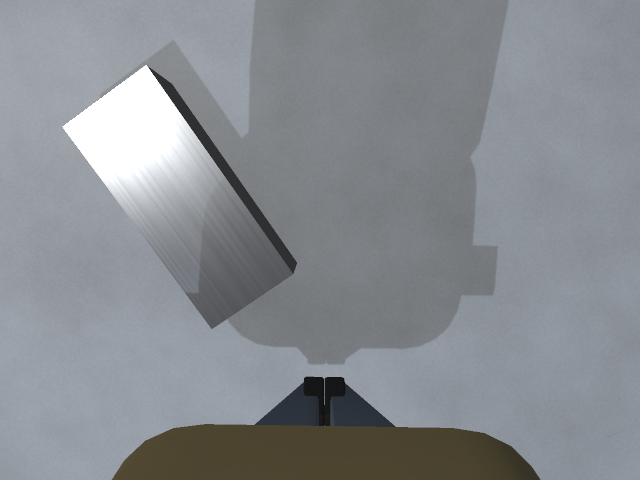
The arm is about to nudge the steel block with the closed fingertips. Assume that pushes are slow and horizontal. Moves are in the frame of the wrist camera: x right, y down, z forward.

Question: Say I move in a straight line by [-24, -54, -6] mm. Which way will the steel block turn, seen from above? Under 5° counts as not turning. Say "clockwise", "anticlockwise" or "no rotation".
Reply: anticlockwise

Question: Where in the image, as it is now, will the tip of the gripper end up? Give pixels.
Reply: [255, 235]

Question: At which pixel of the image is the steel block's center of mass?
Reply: [191, 201]

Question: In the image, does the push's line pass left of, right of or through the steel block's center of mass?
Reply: Right of it

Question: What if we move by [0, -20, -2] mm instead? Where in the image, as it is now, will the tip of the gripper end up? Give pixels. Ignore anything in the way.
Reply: [324, 332]

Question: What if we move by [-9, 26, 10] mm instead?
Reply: [300, 445]
